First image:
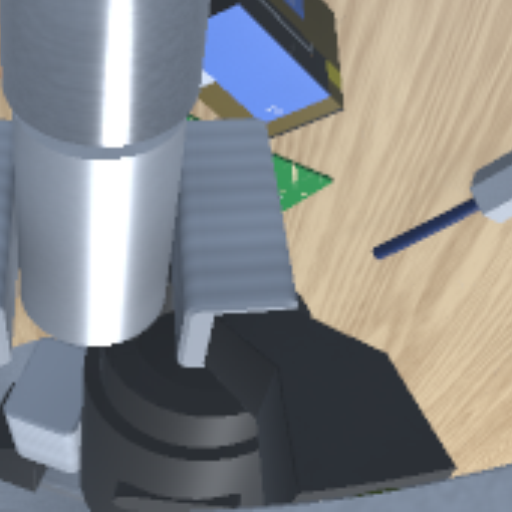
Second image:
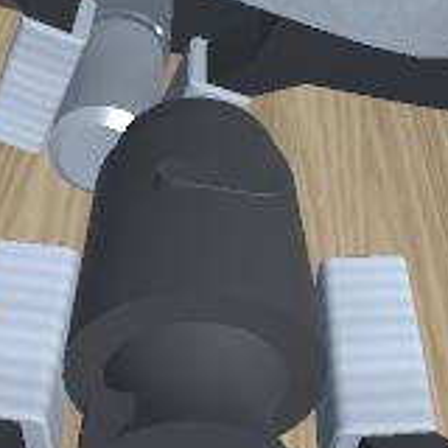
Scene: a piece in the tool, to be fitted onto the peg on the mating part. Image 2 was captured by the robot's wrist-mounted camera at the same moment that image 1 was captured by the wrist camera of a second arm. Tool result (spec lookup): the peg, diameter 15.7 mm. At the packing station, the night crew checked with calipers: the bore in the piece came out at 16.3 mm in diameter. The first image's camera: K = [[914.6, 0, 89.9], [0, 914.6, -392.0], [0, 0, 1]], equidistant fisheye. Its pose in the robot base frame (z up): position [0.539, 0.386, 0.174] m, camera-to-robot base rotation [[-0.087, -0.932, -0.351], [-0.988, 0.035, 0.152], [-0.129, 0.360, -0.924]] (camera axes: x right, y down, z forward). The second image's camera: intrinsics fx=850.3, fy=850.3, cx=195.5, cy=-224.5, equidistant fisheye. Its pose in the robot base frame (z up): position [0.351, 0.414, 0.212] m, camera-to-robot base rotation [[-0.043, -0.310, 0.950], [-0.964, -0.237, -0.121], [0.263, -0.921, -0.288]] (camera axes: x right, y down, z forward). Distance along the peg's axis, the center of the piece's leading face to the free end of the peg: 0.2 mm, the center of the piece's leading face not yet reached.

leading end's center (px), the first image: [209, 330]
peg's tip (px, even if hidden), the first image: [92, 299]
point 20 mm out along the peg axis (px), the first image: [88, 381]
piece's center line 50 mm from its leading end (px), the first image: [172, 493]
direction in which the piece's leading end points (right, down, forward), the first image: [0.02, -0.98, -0.21]
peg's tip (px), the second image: [100, 159]
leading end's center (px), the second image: [195, 164]
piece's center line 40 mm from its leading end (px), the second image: [195, 370]
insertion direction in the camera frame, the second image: [0.00, -0.13, 0.99]
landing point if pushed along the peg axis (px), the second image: [195, 164]
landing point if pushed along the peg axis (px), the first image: [209, 329]
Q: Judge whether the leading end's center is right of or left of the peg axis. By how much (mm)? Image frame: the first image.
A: right, 13.0 mm
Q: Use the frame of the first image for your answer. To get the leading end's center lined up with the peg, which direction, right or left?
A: left
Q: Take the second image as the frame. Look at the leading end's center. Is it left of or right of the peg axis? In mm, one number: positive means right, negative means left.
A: 13.3
